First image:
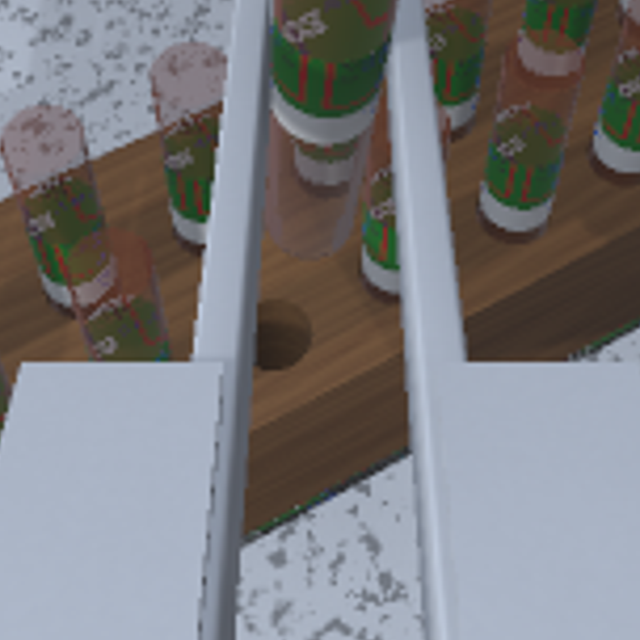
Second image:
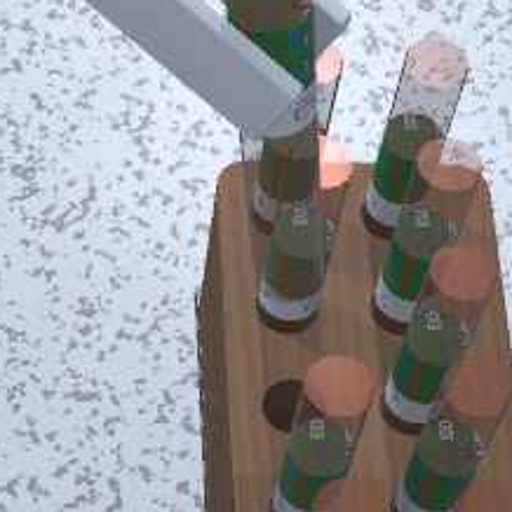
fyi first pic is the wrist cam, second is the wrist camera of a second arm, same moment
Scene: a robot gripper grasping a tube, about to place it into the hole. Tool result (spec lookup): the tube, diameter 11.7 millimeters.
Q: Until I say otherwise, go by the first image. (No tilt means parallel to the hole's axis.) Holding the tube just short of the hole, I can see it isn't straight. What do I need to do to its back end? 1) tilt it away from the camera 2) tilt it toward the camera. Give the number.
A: 1
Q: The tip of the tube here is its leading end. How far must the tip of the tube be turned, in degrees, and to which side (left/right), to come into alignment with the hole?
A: 2.4 degrees, right
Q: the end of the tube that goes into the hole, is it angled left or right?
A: left
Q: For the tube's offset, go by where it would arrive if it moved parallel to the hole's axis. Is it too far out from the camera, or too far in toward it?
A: Too far in toward the camera, 5.3 mm.
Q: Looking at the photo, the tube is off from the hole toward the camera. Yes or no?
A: Yes
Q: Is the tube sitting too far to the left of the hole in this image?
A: No
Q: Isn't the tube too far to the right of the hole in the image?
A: Yes
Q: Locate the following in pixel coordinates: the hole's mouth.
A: [273, 334]
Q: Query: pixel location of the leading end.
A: [309, 219]
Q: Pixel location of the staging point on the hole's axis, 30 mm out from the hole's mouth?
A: [267, 242]
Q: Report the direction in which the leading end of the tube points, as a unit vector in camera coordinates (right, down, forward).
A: [-0.05, 0.46, 0.89]
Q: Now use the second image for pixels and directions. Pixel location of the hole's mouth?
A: [294, 406]
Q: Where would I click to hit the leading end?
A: [289, 277]
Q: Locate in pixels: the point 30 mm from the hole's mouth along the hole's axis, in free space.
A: [317, 316]
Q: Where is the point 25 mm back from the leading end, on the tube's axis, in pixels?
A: [281, 174]
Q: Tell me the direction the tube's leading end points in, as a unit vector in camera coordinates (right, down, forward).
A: [0.11, 0.42, 0.90]
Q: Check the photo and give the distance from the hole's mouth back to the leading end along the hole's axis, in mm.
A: 45.2 mm
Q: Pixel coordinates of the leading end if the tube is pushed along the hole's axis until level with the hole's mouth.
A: [257, 419]
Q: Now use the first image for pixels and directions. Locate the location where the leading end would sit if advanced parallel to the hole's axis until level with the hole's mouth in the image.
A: [311, 363]
